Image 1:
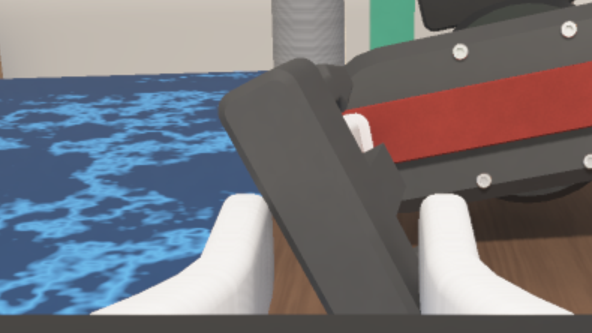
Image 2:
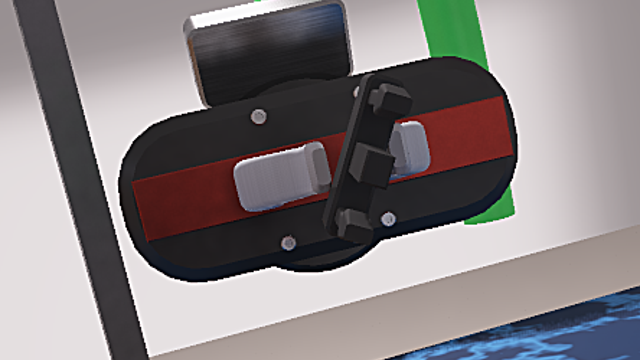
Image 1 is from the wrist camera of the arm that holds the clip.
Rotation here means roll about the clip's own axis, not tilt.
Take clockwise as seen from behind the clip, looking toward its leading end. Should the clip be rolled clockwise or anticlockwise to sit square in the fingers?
clockwise
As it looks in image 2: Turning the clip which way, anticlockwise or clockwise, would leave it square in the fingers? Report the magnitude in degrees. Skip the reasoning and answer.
anticlockwise, 28°
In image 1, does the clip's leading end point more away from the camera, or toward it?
away
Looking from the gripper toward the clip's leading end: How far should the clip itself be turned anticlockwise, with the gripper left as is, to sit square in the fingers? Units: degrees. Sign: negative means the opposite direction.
-28
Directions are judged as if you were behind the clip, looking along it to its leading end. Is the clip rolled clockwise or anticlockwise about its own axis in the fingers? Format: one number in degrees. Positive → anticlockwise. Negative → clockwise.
28
